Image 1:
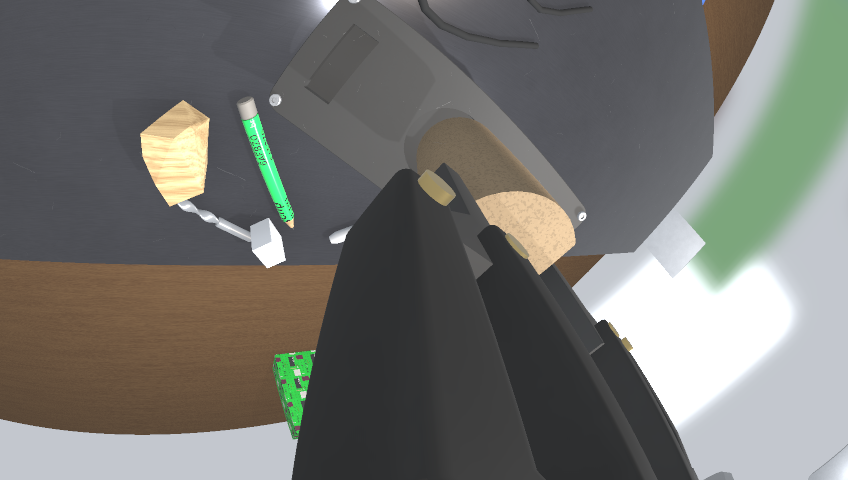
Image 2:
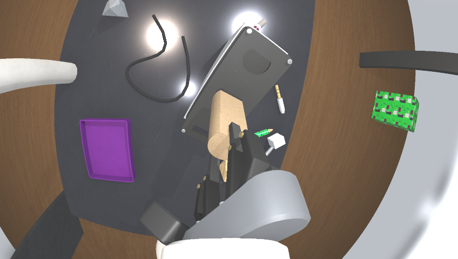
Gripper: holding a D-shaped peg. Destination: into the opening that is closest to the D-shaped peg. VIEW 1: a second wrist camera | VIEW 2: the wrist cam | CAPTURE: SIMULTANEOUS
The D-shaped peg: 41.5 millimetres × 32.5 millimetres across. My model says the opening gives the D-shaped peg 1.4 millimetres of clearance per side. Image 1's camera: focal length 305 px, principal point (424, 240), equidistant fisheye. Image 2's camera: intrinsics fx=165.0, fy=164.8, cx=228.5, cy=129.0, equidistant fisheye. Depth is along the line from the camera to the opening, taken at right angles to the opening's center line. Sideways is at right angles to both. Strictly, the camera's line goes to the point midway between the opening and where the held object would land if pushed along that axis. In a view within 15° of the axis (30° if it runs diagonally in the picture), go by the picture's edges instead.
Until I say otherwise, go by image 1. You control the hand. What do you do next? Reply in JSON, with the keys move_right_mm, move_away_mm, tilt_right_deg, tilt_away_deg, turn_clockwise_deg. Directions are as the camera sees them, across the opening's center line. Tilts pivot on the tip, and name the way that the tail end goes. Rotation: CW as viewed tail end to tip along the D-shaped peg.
{"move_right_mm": -3.1, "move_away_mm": -3.6, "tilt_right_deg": 3, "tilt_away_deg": -2, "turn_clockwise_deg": 1}
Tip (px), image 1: (458, 157)
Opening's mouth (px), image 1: (445, 148)
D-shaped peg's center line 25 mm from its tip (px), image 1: (467, 176)
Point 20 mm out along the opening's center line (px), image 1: (451, 158)
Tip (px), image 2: (227, 102)
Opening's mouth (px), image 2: (226, 100)
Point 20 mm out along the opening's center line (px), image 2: (226, 107)
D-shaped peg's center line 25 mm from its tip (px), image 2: (227, 112)
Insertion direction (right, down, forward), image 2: [0.02, -0.63, 0.78]
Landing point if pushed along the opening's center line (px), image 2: (227, 97)
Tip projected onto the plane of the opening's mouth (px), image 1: (453, 151)
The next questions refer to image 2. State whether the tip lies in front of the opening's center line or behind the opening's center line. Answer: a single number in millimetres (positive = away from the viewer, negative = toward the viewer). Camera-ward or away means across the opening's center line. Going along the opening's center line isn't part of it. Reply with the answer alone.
-4.8
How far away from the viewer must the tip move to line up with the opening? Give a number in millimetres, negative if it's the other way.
4.8
